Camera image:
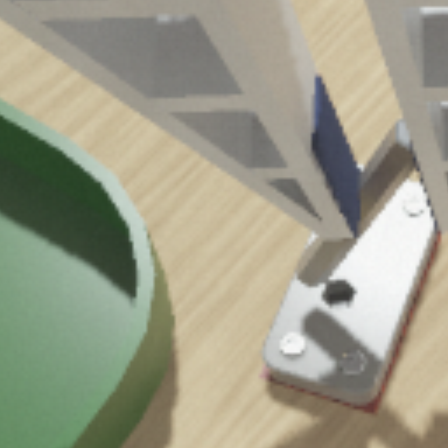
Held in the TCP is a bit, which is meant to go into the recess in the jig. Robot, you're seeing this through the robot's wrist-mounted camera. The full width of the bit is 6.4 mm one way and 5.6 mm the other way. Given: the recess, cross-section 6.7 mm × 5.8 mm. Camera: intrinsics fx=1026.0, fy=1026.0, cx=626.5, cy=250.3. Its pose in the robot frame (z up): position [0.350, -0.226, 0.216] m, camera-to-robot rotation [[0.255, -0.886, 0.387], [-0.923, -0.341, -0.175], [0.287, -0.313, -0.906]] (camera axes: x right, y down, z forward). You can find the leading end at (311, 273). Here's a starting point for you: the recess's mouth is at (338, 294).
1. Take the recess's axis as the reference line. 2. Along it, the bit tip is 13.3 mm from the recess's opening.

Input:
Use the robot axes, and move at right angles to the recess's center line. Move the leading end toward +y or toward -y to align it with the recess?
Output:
-y
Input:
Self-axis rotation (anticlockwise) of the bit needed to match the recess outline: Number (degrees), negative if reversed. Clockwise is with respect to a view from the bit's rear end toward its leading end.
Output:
-19.2
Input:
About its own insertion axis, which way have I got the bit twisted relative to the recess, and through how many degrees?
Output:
Counterclockwise, through 19.2 degrees.
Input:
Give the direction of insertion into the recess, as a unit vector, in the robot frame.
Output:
[0.00, -0.10, -1.00]
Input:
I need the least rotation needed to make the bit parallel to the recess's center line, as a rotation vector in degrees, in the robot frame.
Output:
[-17, -10, 1]
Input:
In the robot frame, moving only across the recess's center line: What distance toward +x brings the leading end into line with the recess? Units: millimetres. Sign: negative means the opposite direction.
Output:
1.6
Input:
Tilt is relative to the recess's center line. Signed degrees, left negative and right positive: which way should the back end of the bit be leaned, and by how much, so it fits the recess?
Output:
-20.2°
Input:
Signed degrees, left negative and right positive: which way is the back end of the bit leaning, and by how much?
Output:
+20.2°
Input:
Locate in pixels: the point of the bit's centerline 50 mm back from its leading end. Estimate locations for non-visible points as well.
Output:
(402, 150)
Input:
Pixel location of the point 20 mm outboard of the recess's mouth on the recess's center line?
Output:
(331, 260)
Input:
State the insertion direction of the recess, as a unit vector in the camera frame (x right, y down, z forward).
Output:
[-0.20, 0.34, 0.92]
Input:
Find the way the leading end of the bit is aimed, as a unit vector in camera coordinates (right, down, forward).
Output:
[-0.51, 0.39, 0.77]
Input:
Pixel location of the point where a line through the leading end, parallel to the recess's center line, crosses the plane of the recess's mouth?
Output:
(316, 295)
